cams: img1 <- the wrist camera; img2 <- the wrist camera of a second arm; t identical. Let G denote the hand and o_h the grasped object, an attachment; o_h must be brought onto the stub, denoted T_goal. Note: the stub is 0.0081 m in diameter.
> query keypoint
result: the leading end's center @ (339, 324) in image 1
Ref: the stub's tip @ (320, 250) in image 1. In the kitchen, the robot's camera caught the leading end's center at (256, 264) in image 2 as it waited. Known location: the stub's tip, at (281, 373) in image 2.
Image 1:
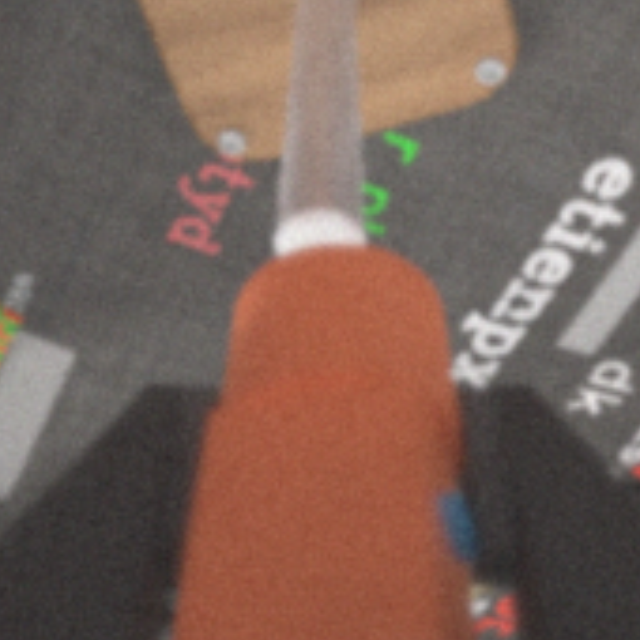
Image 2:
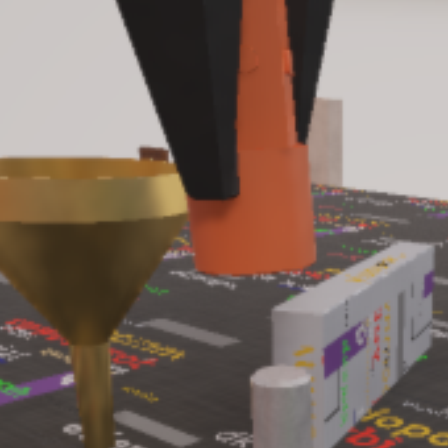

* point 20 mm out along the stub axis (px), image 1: (316, 409)
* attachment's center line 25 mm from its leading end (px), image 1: (338, 576)
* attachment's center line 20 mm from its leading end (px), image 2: (240, 105)
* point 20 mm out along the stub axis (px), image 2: (277, 224)
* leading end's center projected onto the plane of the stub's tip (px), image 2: (260, 367)
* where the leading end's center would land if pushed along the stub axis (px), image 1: (339, 218)
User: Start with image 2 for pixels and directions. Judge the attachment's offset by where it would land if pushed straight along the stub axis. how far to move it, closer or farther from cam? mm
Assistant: closer, 2.9 mm
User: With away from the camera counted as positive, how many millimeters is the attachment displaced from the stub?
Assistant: 2.9 mm
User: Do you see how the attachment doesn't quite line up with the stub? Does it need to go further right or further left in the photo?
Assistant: It needs to go further right.
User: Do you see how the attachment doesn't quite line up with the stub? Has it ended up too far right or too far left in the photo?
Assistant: It's ended up too far left.
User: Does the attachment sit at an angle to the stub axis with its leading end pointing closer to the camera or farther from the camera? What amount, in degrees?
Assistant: closer, 1°
